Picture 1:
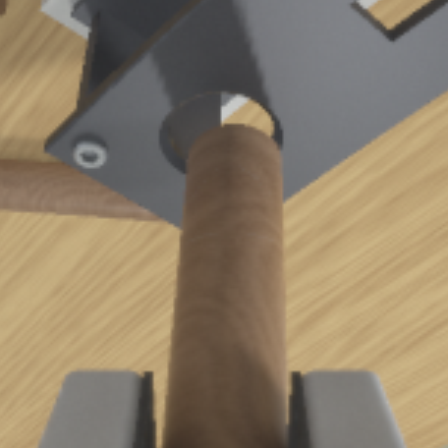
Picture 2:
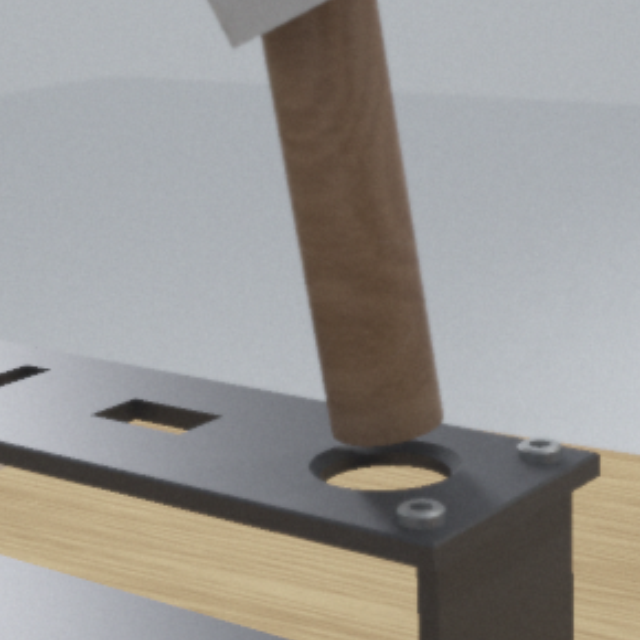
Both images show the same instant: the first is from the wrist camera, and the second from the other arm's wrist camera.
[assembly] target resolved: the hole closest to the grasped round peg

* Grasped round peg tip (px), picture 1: (234, 162)
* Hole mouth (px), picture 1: (221, 139)
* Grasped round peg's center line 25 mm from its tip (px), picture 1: (231, 272)
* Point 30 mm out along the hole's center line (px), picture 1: (221, 288)
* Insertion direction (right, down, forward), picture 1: [0.00, -0.87, 0.49]
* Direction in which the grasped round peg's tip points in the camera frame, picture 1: [0.03, -0.80, 0.60]
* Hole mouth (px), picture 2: (385, 463)
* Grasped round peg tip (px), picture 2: (387, 424)
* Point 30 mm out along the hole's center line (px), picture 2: (377, 230)
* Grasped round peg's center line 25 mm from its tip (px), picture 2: (355, 235)
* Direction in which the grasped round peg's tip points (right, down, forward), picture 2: [0.17, 0.94, 0.29]
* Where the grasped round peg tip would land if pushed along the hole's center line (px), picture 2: (389, 457)
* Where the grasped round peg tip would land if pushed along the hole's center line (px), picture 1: (234, 142)
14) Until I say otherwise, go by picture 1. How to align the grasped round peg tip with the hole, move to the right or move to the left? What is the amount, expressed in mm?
Left, 2 mm
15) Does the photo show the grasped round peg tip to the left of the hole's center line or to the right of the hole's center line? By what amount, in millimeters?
Right, 2 mm
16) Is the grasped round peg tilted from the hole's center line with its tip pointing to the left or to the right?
Right
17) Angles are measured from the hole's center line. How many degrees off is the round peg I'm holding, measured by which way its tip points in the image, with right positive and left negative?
2°
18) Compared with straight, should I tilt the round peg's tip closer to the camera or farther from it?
Closer to the camera.
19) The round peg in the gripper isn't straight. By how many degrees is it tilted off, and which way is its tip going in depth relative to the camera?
7°, tip away from the camera
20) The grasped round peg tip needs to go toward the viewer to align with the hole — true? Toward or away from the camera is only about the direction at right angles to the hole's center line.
Yes
